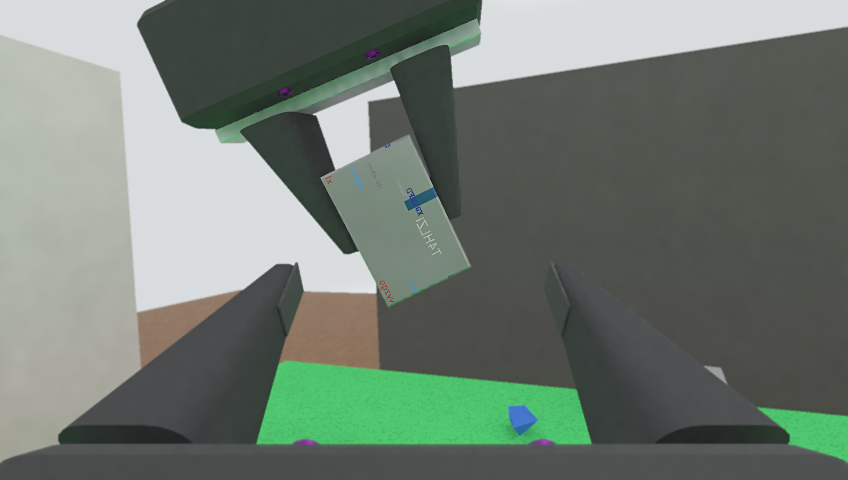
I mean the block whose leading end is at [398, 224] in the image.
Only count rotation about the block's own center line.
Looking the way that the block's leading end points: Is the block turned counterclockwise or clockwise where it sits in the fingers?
Clockwise
